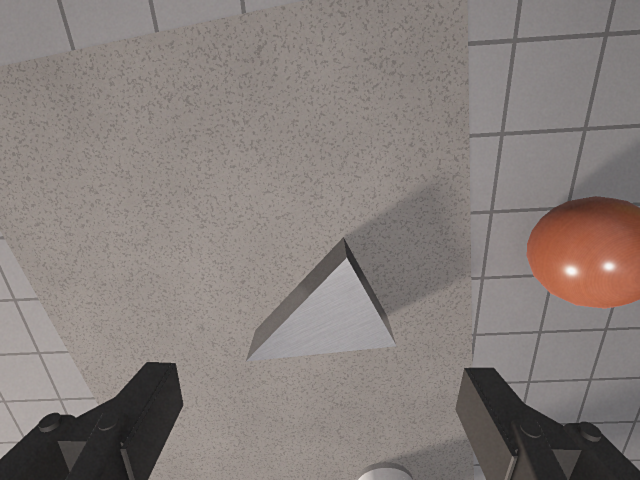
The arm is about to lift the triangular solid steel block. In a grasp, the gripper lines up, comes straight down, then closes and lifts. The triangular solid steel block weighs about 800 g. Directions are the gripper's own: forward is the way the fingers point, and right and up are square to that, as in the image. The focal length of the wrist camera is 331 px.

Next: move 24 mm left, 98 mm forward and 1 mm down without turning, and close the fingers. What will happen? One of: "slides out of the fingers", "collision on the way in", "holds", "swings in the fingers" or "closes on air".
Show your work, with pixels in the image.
Open fingertips: [205, 261] and [358, 264]
Their height above the table: 18 mm
Way in: a finger hits the triangular solid steel block at [360, 289].
Answer: collision on the way in

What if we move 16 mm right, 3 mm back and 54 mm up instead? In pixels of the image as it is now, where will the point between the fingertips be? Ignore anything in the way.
[382, 243]

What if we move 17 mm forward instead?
[319, 352]

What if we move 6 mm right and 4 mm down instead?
[337, 396]

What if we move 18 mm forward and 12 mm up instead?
[320, 325]
